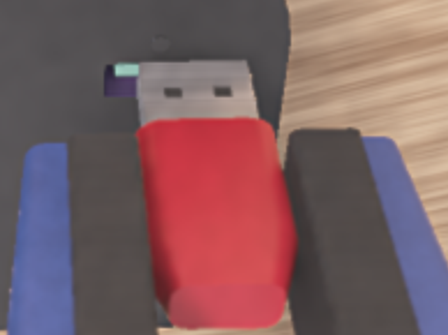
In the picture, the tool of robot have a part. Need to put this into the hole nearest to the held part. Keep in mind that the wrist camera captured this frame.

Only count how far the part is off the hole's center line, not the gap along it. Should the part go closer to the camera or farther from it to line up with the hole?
Farther
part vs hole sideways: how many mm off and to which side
3.7 mm, right
